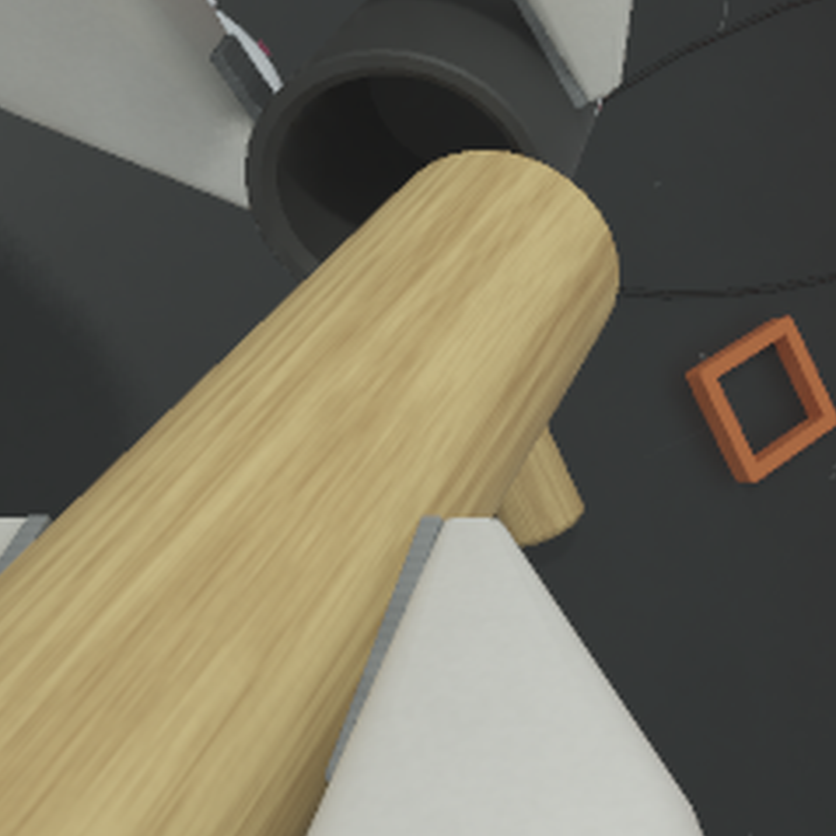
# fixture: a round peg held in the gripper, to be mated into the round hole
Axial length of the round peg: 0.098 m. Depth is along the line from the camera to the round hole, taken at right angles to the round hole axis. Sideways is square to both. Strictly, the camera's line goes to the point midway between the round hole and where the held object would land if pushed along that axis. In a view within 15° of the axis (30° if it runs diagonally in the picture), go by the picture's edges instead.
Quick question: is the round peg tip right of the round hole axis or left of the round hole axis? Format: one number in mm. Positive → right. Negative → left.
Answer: 12.1

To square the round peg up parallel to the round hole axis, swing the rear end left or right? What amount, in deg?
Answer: Right, 7 deg

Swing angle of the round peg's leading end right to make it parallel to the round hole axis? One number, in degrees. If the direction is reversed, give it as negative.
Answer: -7
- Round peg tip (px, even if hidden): (507, 254)
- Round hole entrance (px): (399, 195)
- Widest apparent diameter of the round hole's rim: 257 px
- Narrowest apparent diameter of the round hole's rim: 218 px
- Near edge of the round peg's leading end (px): (549, 177)
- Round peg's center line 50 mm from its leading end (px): (282, 542)
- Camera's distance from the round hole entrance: 16.0 cm
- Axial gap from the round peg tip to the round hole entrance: 1.7 mm
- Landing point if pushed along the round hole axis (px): (511, 246)
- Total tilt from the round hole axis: 8 deg
